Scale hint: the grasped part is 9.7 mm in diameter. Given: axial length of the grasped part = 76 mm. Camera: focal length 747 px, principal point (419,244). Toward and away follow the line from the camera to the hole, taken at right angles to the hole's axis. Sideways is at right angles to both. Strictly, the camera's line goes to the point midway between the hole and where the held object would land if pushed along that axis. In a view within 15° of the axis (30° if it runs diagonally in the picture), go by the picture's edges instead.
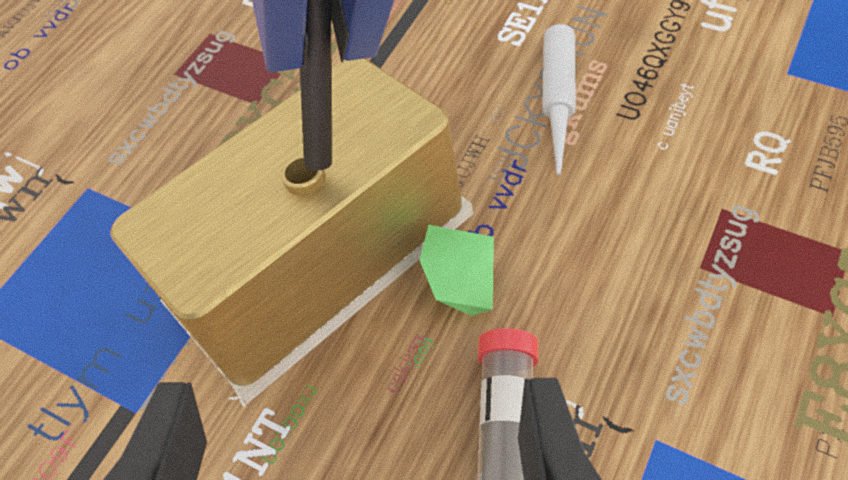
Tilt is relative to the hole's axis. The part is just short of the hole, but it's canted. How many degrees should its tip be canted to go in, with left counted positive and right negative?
-15°

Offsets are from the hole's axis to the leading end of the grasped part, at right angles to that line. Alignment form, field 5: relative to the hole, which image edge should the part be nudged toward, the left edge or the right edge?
Left edge

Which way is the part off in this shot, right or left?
It's off to the right.

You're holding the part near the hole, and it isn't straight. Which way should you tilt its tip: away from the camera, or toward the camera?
away

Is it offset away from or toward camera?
Toward

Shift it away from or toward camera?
Away

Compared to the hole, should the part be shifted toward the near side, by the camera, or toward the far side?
Toward the far side, 3.9 mm.
